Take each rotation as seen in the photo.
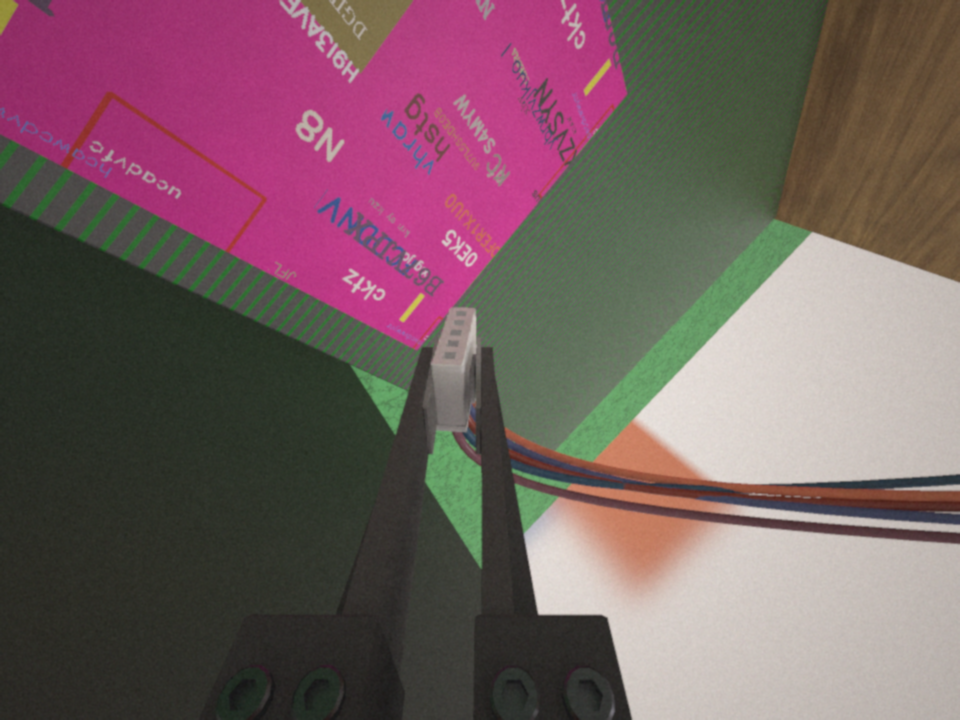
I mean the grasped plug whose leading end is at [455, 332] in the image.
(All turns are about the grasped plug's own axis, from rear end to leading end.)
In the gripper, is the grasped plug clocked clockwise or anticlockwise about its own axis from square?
clockwise
